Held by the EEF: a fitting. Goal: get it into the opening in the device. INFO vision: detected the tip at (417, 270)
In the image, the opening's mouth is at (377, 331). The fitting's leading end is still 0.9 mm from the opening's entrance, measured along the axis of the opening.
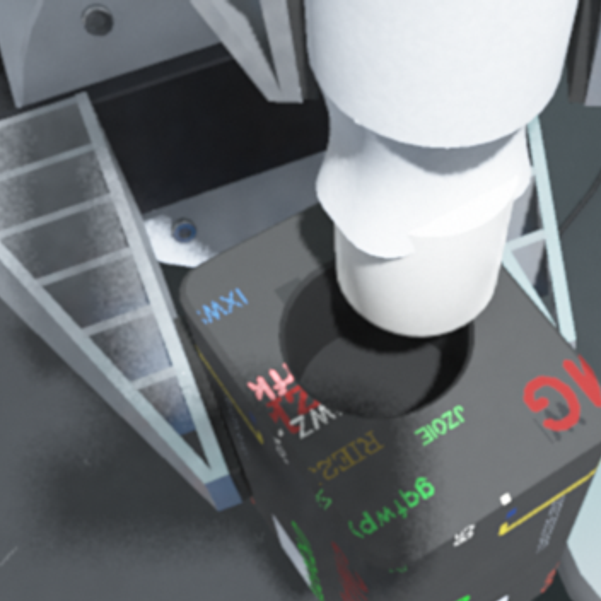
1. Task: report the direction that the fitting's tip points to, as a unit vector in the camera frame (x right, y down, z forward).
[-0.09, 0.39, 0.91]
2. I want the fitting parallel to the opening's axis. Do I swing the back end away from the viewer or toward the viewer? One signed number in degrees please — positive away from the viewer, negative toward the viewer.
0
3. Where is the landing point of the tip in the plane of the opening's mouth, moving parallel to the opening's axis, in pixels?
(417, 274)
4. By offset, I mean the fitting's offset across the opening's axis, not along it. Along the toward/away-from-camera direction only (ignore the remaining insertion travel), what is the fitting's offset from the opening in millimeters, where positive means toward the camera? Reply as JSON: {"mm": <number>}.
{"mm": -8.7}
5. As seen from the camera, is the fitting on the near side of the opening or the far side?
far
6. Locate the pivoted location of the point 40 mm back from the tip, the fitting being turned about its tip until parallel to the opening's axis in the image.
(422, 23)
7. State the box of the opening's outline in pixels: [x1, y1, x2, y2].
[284, 254, 470, 414]
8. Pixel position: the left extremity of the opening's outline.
(283, 331)
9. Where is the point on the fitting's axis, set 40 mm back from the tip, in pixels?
(438, 23)
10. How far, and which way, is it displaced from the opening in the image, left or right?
5.1 mm right
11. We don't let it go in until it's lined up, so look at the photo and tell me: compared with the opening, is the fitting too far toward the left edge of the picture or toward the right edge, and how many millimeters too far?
Toward the right edge, 5.1 mm
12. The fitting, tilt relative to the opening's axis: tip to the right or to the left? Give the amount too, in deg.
Left, 2°
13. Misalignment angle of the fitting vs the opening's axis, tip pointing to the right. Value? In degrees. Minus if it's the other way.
-2
